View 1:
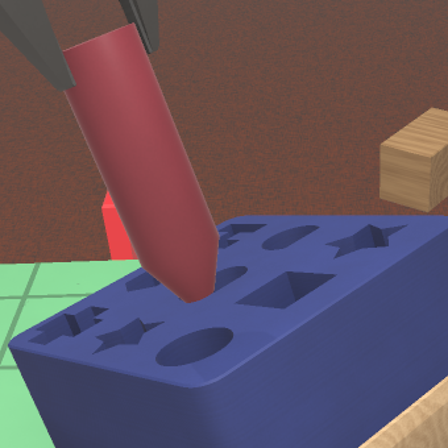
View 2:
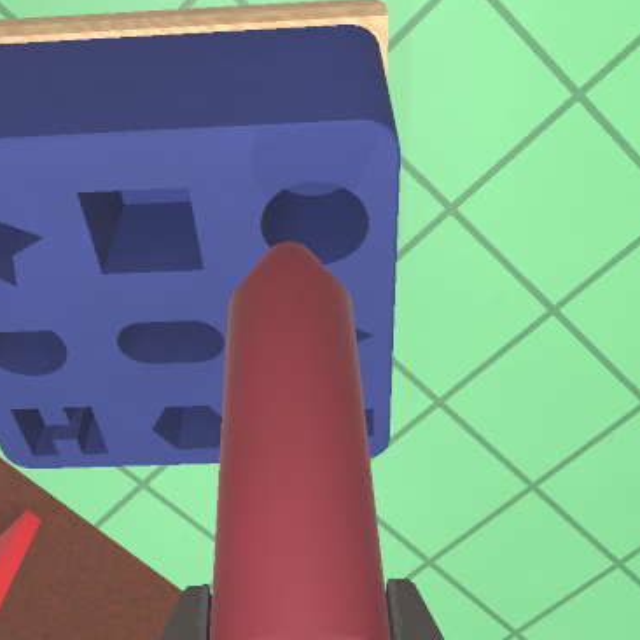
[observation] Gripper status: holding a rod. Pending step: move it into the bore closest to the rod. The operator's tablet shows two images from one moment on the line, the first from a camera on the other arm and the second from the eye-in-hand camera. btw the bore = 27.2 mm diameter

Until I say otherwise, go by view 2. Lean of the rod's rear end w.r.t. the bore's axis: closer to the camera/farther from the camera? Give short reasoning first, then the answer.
If it were straight, the rod would be seen about 42° from end-on
It's seen about 45° from end-on
Its rear end leans 45 - 42 = 3° farther from the camera, so its tip points closer to the camera
=> farther
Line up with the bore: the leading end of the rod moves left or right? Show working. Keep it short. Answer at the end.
Tip at (288,257), bore at (314,225)
Gap along the axis ≈ 15.8 mm
Pushed straight in, it lands at (289,214)
Its miss has a component of 25.2 px left
Scale that way ≈ 4.02 px/mm
Offset = 25.2 / 4.02 = 6.3 mm
=> right
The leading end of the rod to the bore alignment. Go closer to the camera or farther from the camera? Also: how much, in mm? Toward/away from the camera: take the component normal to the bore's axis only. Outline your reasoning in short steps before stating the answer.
View 2: tip at (288,257), bore at (314,225)
View 1: tip at (199,295), bore at (194,346)
Let g be the gap along the axis, d the offset away from view 2's camera, and s the offset to the right in view 2
s ≈ -6.3 mm
In view 2 it looks 7.3 mm out along the axis: 0.64 g + 0.77 d + 0.02 s = 7.3
In view 1 it looks 14.8 mm out along the axis: 0.94 g + 0.31 d - 0.17 s = 14.8
Solving: g = 15.7 mm, d = -3.4 mm
=> farther, 3.4 mm
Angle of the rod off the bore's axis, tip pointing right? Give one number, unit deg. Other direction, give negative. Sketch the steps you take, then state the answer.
Tip at (288,257)
50 mm back along its center line: (294,457)
If it were straight, that would be at (286,449)
The difference has a component of 8.3 px right
At about 5.67 px/mm, that's 8.3 / 5.67 = 1.5 mm
Its rear end leans asin(1.5 / 50) = 2° that way, so its tip points left
=> -2
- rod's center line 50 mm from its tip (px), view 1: (136,147)
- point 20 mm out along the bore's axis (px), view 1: (173,291)
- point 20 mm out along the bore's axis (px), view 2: (316,281)
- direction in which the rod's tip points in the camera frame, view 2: [-0.02, -0.66, 0.75]
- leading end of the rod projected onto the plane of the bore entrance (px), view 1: (214,338)
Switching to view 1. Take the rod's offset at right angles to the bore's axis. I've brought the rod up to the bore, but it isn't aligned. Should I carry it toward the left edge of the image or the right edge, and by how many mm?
The left edge, 7.2 mm
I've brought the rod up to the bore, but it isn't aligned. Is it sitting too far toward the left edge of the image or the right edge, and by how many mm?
The right edge, 7.2 mm
